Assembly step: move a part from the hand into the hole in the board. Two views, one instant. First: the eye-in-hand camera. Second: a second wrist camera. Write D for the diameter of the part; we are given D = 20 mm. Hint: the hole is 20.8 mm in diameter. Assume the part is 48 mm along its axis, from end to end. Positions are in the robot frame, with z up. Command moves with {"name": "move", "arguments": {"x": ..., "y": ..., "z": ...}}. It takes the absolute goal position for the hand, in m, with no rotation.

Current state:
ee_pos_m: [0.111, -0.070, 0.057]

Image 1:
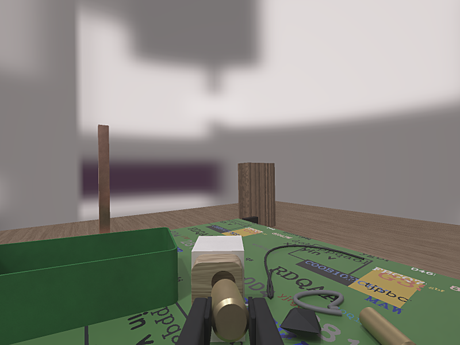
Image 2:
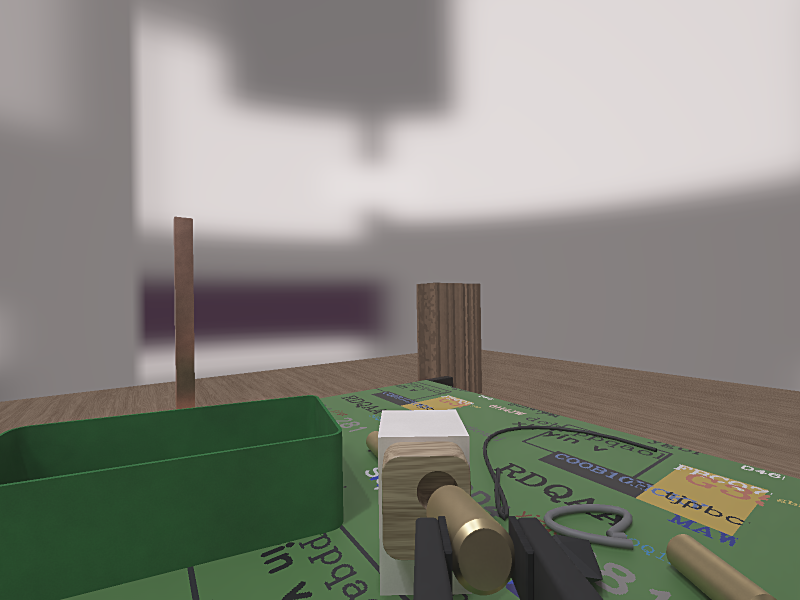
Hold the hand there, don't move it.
{"name": "move", "arguments": {"x": 0.111, "y": -0.070, "z": 0.057}}
